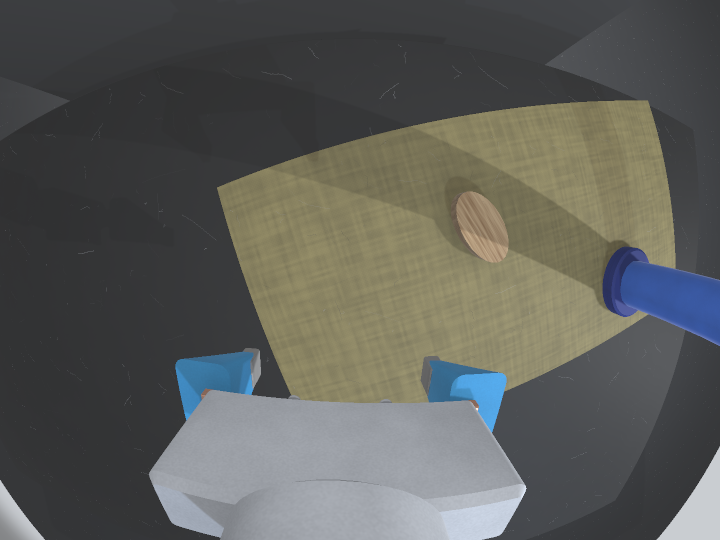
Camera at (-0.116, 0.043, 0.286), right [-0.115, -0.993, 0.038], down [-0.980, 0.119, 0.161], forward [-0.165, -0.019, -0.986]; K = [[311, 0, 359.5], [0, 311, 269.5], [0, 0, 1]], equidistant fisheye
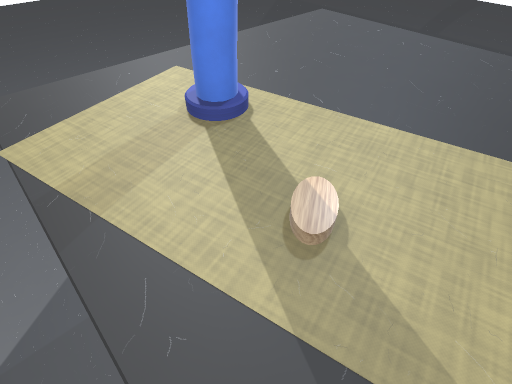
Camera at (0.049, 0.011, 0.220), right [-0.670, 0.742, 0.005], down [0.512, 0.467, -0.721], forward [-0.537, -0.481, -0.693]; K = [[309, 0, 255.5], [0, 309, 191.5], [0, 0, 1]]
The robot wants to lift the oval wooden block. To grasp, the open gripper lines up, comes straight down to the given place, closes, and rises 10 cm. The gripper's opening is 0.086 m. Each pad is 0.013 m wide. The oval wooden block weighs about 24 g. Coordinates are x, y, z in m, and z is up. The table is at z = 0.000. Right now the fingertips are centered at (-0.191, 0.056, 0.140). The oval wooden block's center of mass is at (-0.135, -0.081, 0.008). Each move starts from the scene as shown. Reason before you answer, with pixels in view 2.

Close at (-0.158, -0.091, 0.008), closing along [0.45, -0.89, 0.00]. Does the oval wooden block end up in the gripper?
Open fingertips: (276, 183) and (363, 199)
Their height above the table: 0.008 m
Way in: clear.
The fingers overlap it by 0.007 m from their tips.
Width at the pads: 0.037 m
Once gripped, the pads press on it about 15° from head-on.
Weight: about 24 g
Center of mass: (313, 208), 0.024 m horizontally from the middle of where it's gripped
The pads can hold that.
Answer: Yes

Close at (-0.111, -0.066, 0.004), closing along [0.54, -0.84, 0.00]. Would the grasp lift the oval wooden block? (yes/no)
Open fingertips: (263, 228) and (361, 240)
Their height above the table: 0.004 m
Way in: clear.
The fingers overlap it by 0.011 m from their tips.
Width at the pads: 0.034 m
Once gripped, the pads press on it about 25° from head-on.
Weight: about 24 g
Center of mass: (313, 208), 0.029 m horizontally from the middle of where it's gripped
The pads can hold that.
Answer: yes

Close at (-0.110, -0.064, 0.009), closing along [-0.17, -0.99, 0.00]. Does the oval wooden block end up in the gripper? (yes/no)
Open fingertips: (280, 205) and (352, 267)
Their height above the table: 0.009 m
Way in: clear.
The fingers overlap it by 0.007 m from their tips.
They meet a corner or a slope.
That's too steep for friction to hold.
Answer: no
